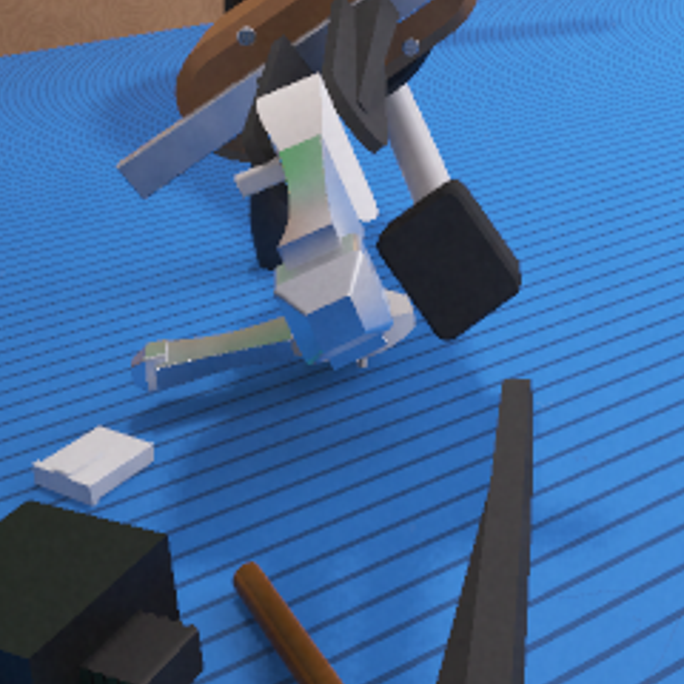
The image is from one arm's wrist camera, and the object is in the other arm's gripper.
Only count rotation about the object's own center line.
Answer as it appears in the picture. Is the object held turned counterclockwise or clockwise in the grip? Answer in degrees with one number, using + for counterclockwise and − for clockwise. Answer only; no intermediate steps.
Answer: -13
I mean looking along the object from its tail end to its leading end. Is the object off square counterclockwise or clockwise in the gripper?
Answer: counterclockwise
